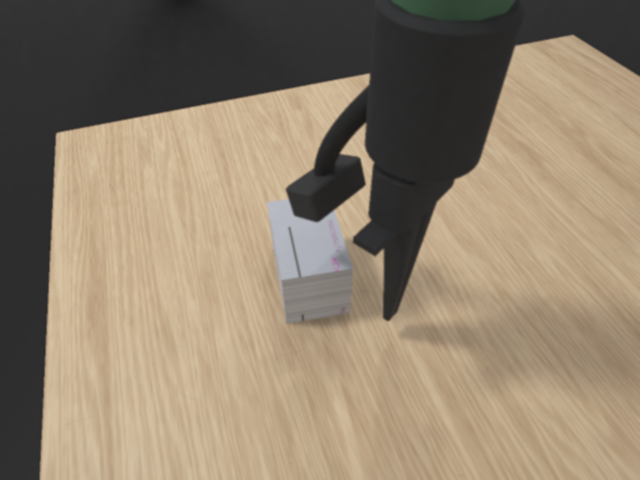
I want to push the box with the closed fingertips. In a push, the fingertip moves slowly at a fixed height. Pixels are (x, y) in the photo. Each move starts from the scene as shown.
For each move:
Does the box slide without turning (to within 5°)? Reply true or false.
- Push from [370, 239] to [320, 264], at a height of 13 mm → true
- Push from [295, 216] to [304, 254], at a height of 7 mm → true
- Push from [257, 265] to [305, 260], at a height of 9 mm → false
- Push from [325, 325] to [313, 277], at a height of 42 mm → true
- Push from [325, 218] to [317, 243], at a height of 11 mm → true
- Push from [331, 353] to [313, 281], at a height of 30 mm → true
